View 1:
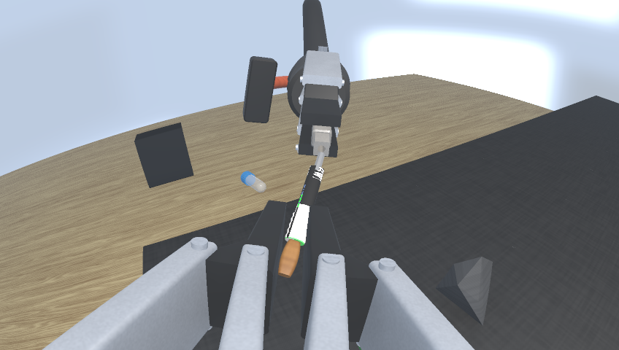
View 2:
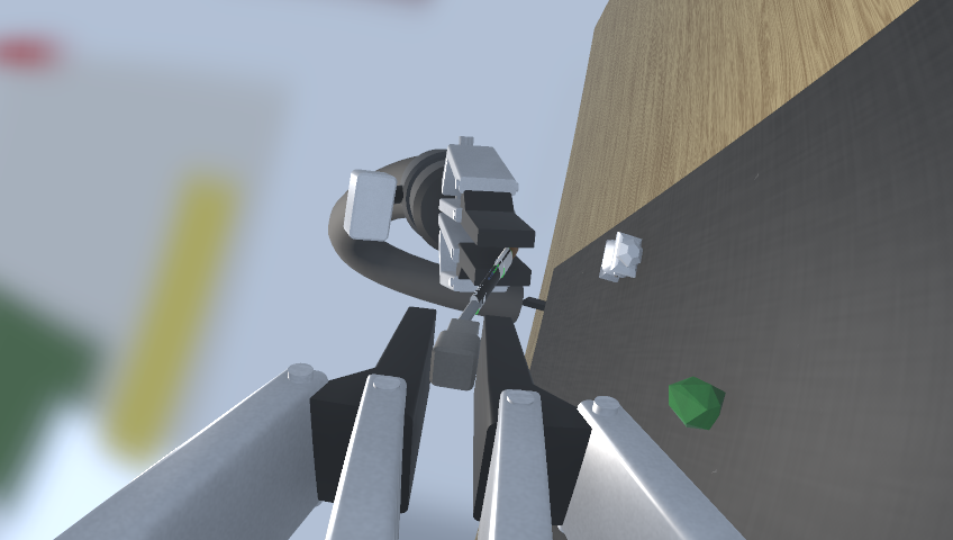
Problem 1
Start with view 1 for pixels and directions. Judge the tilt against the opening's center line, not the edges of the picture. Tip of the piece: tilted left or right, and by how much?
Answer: Right by 11.1°
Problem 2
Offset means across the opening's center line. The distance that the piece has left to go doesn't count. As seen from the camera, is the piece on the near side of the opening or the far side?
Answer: near
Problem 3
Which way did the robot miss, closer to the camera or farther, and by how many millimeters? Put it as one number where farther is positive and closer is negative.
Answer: -1.3 mm
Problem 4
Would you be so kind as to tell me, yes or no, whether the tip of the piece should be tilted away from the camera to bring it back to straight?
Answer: Yes
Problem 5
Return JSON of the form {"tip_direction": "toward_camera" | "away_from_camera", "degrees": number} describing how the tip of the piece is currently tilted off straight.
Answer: {"tip_direction": "toward_camera", "degrees": 10.7}
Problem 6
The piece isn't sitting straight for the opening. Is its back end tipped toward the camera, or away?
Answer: Away
